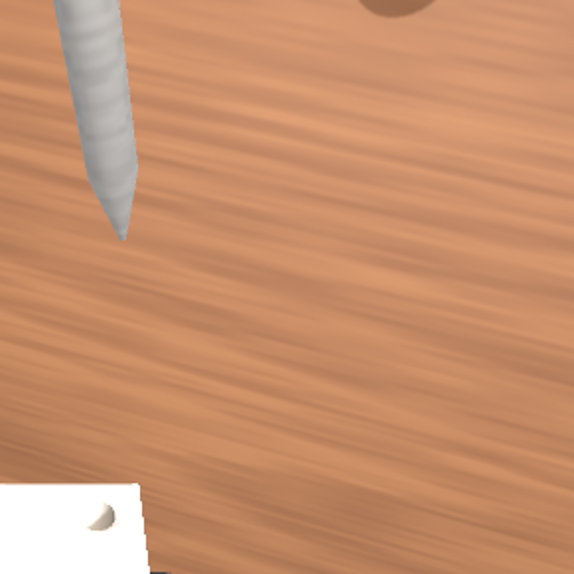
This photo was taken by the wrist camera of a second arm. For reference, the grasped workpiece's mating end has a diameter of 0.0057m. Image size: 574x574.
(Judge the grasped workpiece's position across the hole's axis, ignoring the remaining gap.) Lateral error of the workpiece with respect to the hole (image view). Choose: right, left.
Right
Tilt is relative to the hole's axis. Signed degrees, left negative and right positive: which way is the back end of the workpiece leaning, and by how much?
-11°
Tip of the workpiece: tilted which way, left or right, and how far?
11° to the right
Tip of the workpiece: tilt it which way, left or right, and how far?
11° to the left
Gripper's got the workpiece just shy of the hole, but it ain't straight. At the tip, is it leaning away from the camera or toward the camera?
Away
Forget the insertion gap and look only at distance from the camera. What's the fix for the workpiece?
Move it away from the camera.
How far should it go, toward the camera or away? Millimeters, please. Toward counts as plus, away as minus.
-2.3 mm
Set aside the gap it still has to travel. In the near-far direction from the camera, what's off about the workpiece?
It's too near the camera.
